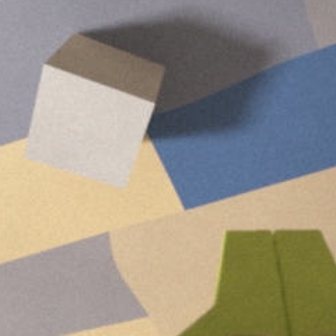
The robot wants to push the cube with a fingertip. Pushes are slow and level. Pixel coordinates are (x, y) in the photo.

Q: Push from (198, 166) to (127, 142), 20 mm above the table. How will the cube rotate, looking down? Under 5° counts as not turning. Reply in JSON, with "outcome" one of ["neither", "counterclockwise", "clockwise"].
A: {"outcome": "clockwise"}
